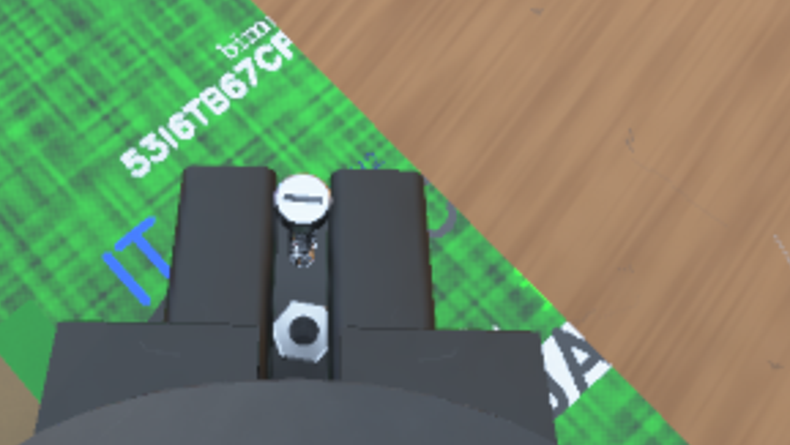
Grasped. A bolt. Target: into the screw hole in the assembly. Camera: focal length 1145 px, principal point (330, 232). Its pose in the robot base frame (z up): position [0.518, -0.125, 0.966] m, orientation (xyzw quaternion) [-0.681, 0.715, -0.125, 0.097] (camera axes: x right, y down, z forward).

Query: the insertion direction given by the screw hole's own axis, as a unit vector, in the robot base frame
[0.00, 0.00, -1.00]

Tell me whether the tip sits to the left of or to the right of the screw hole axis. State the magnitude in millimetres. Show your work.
Tip at (301, 255), screw hole at (303, 330)
Gap along the axis ≈ 29.7 mm
Pushed straight in, it lands at (300, 304)
Its miss has a component of 3.6 px to the left
Scale that way ≈ 5.63 px/mm
Offset = 3.6 / 5.63 = 0.6 mm
Answer: Left, 0.6 mm

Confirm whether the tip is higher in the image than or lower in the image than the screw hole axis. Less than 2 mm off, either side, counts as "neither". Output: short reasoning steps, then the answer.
Tip at (301, 255), screw hole at (303, 330)
Gap along the axis ≈ 29.7 mm
Pushed straight in, it lands at (300, 304)
Its miss has a component of 26.4 px toward the top of the picture
Scale that way ≈ 5.47 px/mm
Offset = 26.4 / 5.47 = 4.8 mm
Answer: Higher

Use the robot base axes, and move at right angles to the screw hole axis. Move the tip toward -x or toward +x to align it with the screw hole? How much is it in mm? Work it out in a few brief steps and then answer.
Move to the right ≈ 0.6 mm, along [-0.05, -1.00, 0.00]
Move toward the bottom of the picture ≈ 4.8 mm, along [-1.00, 0.05, 0.00]
x: 0.6 × -0.05 + 4.8 × -1.0 = -4.8 mm
Answer: -x, 4.8 mm

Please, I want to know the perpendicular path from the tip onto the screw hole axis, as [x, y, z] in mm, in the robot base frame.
[-4.9, -0.4, 0.0]
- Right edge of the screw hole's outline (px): (319, 330)
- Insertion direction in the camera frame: [-0.03, 0.31, 0.95]
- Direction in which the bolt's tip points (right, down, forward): [-0.03, 0.31, 0.95]
